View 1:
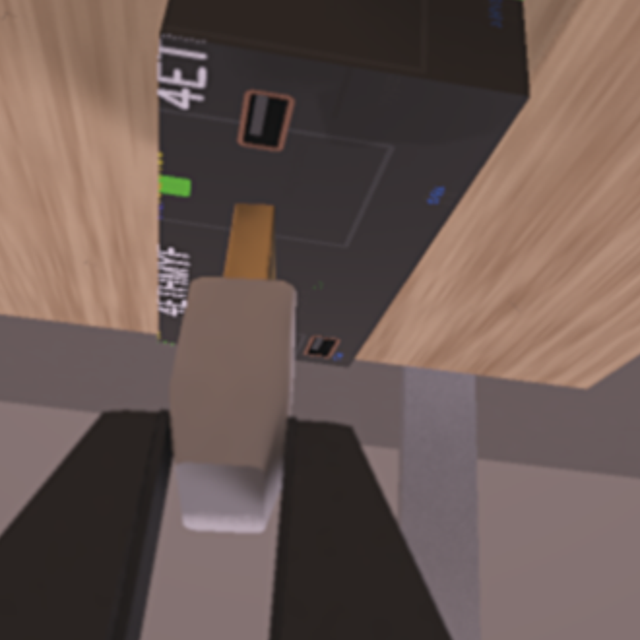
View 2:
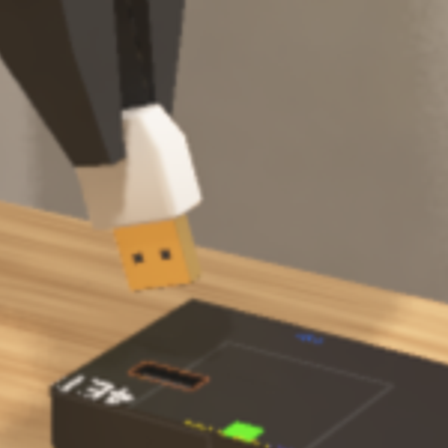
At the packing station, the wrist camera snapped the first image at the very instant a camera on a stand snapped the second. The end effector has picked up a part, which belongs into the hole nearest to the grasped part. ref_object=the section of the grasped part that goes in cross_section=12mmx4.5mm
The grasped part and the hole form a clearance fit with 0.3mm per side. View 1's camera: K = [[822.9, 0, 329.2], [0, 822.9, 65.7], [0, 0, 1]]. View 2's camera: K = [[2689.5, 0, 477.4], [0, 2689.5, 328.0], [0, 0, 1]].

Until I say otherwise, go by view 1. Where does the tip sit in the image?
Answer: (256, 239)
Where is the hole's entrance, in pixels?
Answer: (264, 121)
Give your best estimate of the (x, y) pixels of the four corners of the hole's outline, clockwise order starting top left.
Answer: (250, 92), (290, 98), (278, 148), (241, 142)
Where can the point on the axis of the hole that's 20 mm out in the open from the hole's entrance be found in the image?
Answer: (242, 269)
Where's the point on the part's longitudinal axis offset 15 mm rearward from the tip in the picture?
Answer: (241, 352)
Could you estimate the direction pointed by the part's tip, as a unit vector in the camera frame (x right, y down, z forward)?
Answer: [0.03, -0.60, 0.80]
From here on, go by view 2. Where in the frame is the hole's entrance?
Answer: (168, 376)
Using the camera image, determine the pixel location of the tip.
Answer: (166, 283)
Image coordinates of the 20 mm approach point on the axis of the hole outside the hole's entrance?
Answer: (167, 268)
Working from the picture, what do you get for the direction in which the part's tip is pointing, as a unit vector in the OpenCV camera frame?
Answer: [0.23, 0.93, 0.27]
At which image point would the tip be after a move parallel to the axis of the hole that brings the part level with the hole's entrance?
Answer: (167, 372)
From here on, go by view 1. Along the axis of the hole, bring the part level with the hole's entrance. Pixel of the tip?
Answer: (273, 119)
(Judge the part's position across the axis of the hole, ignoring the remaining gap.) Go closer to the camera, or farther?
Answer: Farther.
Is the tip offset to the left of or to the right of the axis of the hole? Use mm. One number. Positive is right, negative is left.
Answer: 1.1
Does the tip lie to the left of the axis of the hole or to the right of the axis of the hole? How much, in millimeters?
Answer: 1.1 mm right
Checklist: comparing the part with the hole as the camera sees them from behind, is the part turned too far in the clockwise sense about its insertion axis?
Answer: No
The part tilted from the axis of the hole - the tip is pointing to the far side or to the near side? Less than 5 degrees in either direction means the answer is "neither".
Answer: Far side
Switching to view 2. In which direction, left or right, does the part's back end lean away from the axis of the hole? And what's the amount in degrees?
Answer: 14 degrees left
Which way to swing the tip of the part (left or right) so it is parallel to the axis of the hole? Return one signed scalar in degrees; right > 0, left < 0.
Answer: -14
